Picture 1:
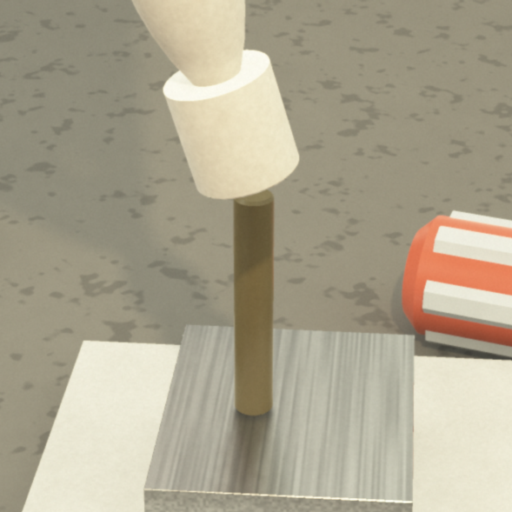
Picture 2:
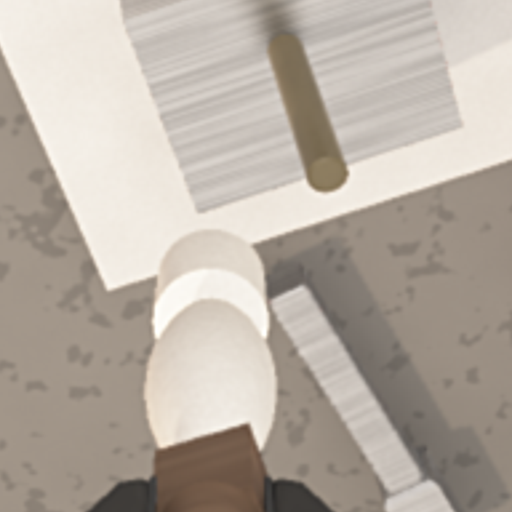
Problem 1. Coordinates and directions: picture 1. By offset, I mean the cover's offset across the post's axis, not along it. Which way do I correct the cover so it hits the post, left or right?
right
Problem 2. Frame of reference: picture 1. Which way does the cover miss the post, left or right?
left
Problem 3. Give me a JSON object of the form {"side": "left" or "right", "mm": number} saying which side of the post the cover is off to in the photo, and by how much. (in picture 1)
{"side": "left", "mm": 1}
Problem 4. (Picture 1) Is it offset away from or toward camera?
Toward
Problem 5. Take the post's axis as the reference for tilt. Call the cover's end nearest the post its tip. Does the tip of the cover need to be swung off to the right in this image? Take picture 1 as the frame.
No.
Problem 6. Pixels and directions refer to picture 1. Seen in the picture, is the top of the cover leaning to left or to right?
left
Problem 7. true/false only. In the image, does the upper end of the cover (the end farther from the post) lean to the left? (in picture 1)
true
